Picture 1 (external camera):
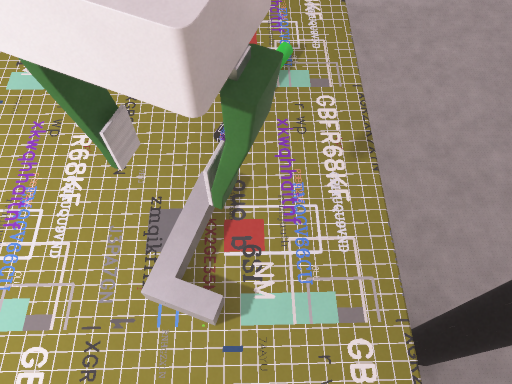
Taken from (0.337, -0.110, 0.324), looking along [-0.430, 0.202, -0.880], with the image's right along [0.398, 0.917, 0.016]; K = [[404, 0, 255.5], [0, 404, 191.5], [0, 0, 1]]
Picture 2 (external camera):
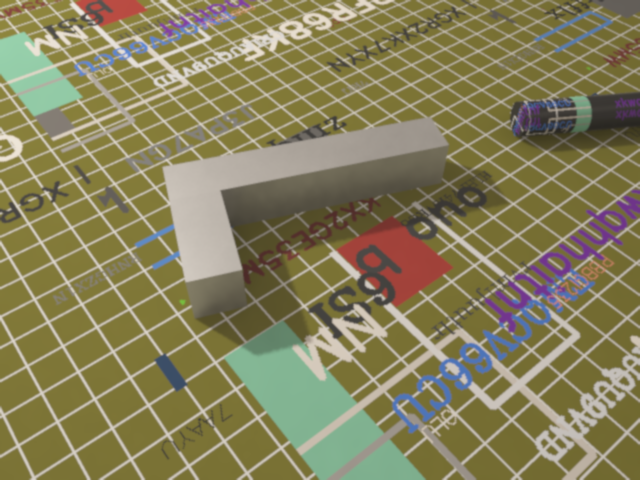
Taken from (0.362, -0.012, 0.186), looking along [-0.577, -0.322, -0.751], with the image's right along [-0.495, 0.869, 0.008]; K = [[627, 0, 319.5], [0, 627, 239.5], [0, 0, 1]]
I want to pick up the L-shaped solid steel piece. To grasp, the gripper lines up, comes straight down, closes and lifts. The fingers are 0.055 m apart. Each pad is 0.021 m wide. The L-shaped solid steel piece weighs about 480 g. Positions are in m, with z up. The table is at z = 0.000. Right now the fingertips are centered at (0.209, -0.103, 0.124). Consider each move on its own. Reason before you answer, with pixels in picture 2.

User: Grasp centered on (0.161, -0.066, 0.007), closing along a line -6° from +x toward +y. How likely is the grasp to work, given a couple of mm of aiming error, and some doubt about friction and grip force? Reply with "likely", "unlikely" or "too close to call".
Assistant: Open fingertips: (407, 198) and (470, 129)
Their height above the table: 0.007 m
Way in: clear.
The fingers overlap it by 0.014 m from their tips.
They meet a corner or a slope.
That's too steep for friction to hold.
Answer: unlikely

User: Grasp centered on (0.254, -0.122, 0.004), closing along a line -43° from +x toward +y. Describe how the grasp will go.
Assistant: Open fingertips: (128, 278) and (274, 244)
Their height above the table: 0.004 m
Way in: clear.
The fingers overlap it by 0.017 m from their tips.
Width at the pads: 0.019 m
Once gripped, the pads press on it head-on.
Weight: about 480 g
Center of mass: (284, 193), 0.040 m horizontally from the middle of where it's gripped
The pads can hold that.
Answer: It's held firmly, and lifts cleanly.

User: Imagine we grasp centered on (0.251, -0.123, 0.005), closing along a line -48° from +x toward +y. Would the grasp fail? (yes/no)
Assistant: Open fingertips: (130, 267) and (277, 245)
Their height above the table: 0.005 m
Way in: clear.
The fingers overlap it by 0.017 m from their tips.
Width at the pads: 0.019 m
Once gripped, the pads press on it head-on.
Weight: about 480 g
Center of mass: (284, 193), 0.039 m horizontally from the middle of where it's gripped
The pads can hold that.
Answer: no
